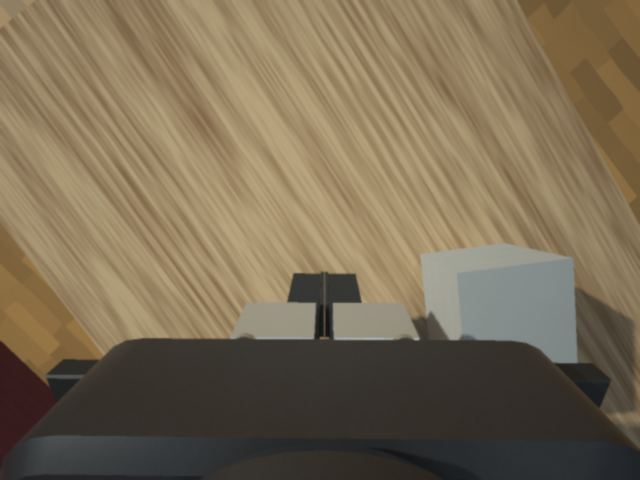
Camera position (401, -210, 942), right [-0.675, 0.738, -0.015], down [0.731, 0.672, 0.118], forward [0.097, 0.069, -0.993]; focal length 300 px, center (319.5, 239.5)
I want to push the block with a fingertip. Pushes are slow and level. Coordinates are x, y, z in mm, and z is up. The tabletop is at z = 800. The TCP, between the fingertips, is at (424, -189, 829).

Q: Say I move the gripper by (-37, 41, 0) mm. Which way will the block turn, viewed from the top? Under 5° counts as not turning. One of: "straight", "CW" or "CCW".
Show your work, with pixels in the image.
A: The push goes from (324, 286) to (469, 287).
In the image, it goes mostly right.
The center of mass is at (488, 309). Projected to the push's height, it's at (500, 317).
The push's line passes above the center of mass.
Pushing right, above the center of mass, turns it clockwise.
Answer: CW

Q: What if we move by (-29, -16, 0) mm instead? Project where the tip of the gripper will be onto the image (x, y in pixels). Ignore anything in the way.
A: (345, 203)
